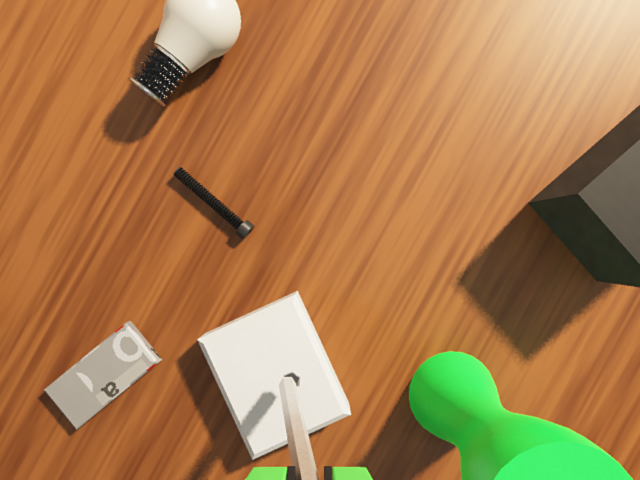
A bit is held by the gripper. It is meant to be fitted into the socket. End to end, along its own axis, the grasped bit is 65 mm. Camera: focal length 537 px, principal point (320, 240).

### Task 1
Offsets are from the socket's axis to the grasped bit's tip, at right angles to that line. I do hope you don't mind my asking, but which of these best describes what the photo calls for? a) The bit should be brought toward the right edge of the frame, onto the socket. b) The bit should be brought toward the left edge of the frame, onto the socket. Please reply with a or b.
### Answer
a
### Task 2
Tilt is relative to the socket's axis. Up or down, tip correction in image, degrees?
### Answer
Down 7°
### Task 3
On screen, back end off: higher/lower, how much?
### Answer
Lower, 7°
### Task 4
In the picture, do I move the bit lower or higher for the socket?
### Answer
Move it lower in the picture.
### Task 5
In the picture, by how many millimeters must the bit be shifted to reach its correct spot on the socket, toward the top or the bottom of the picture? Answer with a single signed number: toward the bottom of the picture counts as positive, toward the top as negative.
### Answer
+1.4 mm
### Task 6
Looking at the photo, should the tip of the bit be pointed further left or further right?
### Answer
It should be pointed further right.
